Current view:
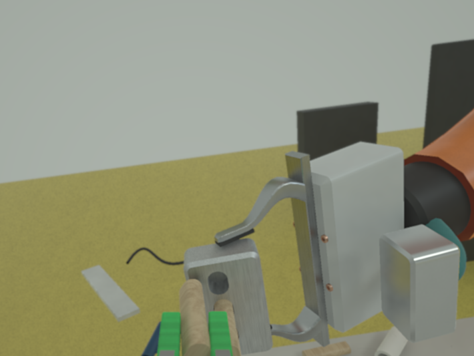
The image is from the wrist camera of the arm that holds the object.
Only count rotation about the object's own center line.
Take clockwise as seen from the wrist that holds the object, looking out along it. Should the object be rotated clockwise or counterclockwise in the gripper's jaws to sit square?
Counterclockwise
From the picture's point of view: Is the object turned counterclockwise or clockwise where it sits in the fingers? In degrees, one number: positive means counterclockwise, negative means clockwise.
-30.9
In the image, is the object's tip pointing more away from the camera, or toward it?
Away
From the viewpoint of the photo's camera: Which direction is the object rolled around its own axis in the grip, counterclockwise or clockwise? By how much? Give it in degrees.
Clockwise, 30.9°
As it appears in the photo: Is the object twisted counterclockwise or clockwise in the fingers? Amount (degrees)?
Clockwise, 30.9°
